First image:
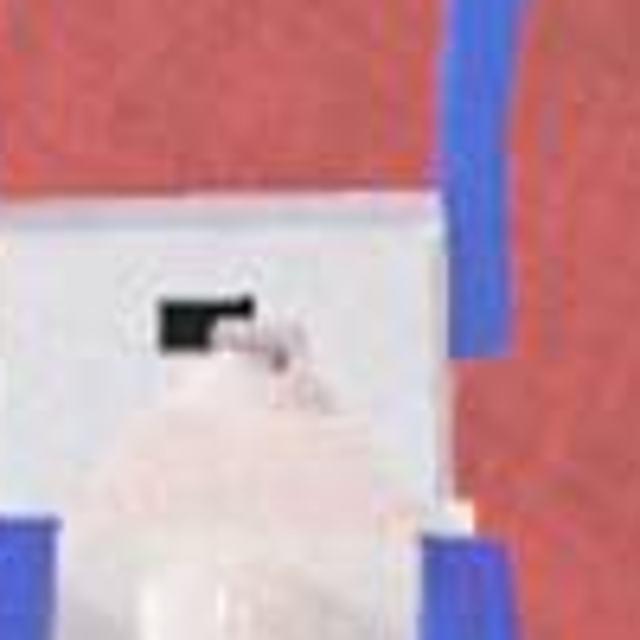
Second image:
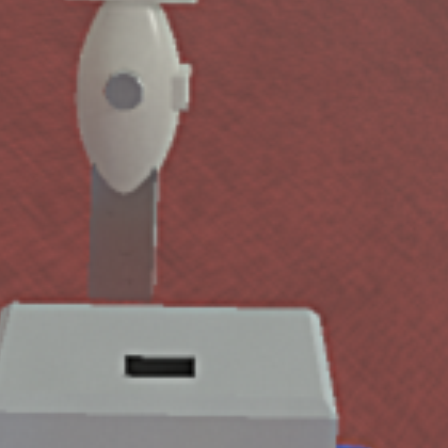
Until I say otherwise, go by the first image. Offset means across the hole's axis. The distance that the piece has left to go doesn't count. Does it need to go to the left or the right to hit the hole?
left
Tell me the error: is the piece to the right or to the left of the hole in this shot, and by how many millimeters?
To the right, 4 millimeters
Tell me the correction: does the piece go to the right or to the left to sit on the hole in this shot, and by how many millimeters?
To the left, 4 millimeters
